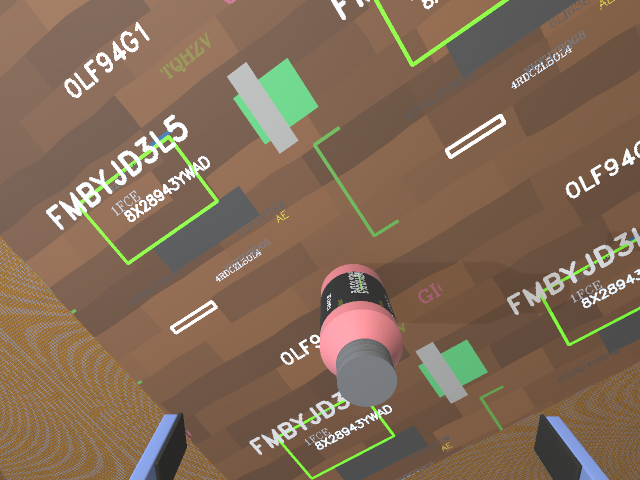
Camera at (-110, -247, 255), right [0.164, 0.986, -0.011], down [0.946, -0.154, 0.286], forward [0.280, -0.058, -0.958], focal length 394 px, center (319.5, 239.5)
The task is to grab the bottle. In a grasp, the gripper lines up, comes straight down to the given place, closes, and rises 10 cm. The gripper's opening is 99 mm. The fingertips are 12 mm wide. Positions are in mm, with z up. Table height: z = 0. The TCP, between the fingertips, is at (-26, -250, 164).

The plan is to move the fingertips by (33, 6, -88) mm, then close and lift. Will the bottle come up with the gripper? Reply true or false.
true

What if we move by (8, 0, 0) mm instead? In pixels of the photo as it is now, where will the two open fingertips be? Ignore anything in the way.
(192, 452) and (536, 454)

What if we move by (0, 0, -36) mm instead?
(218, 357) and (485, 358)

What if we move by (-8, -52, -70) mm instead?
(123, 315) and (339, 316)

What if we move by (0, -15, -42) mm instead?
(183, 353) and (439, 354)

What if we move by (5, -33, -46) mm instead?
(146, 364) and (393, 365)

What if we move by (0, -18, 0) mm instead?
(125, 437) and (472, 439)

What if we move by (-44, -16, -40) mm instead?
(147, 249) and (428, 249)
